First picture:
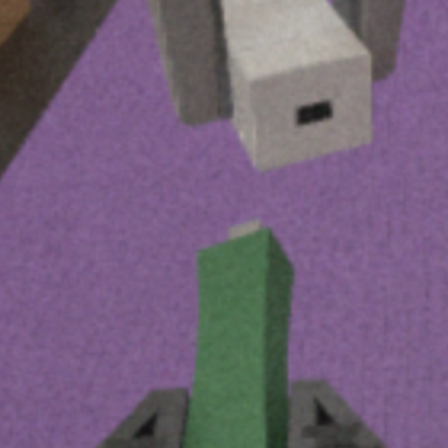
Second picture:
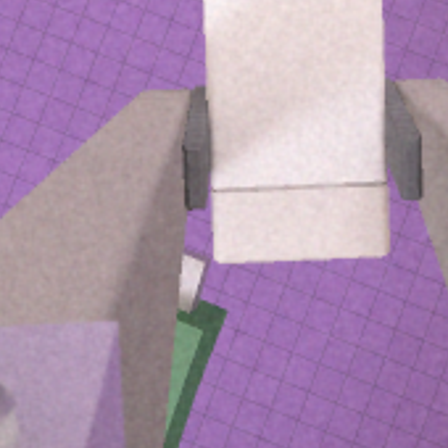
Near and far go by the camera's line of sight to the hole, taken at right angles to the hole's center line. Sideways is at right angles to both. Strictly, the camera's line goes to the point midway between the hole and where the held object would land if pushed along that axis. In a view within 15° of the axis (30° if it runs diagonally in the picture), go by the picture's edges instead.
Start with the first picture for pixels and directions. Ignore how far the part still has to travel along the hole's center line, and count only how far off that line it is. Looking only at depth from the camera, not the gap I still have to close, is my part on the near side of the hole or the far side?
It's on the far side.
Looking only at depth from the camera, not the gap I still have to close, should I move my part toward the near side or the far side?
Toward the near side.
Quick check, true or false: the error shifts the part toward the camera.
False
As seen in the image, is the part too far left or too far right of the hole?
Too far left
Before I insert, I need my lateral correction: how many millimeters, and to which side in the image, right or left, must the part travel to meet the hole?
17.1 mm, right
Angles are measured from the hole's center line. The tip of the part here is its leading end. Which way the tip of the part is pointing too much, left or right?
It points too much to the right.
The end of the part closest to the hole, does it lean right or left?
It leans right.
